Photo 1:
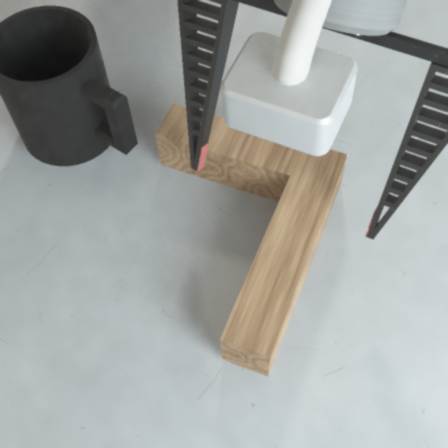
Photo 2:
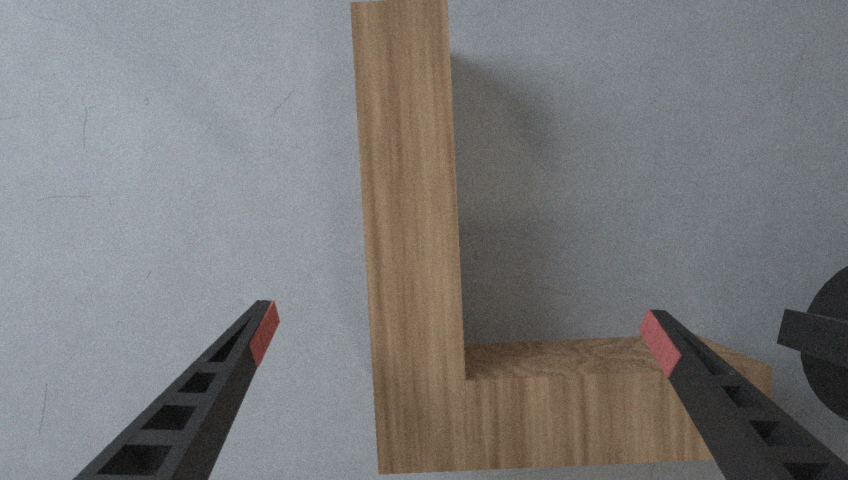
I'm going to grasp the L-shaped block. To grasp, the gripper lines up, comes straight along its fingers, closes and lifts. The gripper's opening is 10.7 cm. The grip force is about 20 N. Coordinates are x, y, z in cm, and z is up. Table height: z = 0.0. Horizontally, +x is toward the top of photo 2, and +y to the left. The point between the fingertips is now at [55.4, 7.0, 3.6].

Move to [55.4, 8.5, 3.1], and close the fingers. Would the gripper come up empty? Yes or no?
No

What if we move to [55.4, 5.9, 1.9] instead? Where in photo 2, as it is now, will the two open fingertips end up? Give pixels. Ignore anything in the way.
[328, 299] and [646, 307]

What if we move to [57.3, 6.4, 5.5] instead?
[270, 250] and [716, 261]
